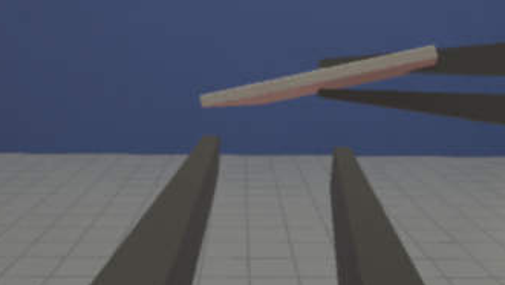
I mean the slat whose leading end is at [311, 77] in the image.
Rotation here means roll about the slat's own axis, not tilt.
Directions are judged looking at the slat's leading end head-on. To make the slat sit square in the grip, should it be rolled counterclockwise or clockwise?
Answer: clockwise

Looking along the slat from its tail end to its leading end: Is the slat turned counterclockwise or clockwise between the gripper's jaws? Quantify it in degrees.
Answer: clockwise, 13°
